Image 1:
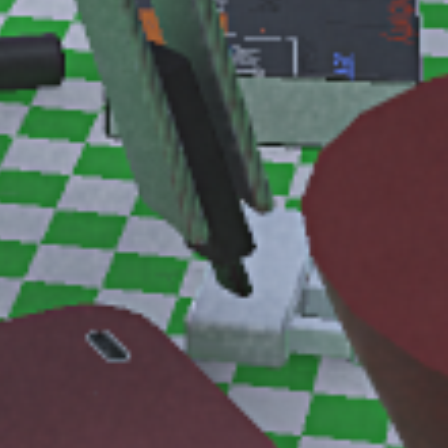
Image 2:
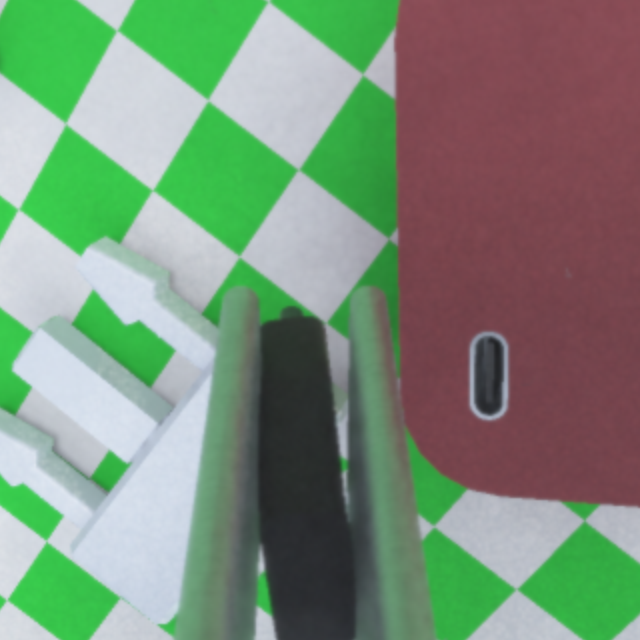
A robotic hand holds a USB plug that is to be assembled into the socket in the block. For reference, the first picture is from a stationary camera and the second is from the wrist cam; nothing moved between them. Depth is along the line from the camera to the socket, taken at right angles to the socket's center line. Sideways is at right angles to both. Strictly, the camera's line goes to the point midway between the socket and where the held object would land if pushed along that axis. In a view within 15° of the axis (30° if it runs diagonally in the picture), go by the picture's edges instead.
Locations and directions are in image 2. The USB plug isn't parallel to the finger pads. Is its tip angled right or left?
left
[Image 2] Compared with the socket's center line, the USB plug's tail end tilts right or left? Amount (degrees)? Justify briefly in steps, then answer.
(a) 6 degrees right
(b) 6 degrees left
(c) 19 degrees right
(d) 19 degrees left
Tip at (294, 342)
30 mm back along its center line: (306, 516)
If it were straight, that would be at (187, 464)
The difference has a component of 127.1 px right
At about 12.83 px/mm, that's 127.1 / 12.83 = 9.9 mm
Its tail end leans asin(9.9 / 30) = 19° that way, so its tip points left
=> c
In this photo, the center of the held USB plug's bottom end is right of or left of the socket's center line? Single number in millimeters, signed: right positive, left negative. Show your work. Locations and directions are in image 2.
Tip at (294, 342), socket at (488, 376)
Gap along the axis ≈ 8.4 mm
Pushed straight in, it lands at (316, 317)
Its miss has a component of 177.6 px left
Scale that way ≈ 9.54 px/mm
Offset = 177.6 / 9.54 = 18.6 mm
=> -18.6
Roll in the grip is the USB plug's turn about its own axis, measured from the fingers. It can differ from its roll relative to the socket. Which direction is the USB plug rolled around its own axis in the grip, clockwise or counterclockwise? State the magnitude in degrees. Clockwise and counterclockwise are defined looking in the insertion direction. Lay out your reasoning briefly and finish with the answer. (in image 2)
Across its tip, its midline runs from (282, 343) to (307, 340)
Square in the fingers, that would run from (282, 342) to (307, 342)
So it's rolled about 6° counterclockwise
=> 6 degrees counterclockwise
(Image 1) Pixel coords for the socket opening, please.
(108, 346)
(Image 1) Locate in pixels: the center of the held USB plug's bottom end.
(236, 288)
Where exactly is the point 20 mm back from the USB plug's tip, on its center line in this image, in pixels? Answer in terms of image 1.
(193, 172)
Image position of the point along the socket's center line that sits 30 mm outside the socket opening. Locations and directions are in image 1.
(108, 163)
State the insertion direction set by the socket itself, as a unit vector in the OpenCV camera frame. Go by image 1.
[-0.05, 0.81, 0.58]
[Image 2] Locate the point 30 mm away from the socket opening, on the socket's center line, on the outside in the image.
(440, 502)
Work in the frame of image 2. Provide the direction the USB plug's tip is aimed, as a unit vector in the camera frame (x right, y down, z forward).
[-0.03, -0.51, 0.86]
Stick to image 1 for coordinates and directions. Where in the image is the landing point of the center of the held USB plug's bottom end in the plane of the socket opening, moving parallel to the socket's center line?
(234, 337)
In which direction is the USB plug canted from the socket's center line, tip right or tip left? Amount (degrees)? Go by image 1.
19 degrees right
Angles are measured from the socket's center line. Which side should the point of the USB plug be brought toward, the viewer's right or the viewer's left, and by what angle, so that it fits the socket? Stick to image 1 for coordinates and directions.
The viewer's left, 19°
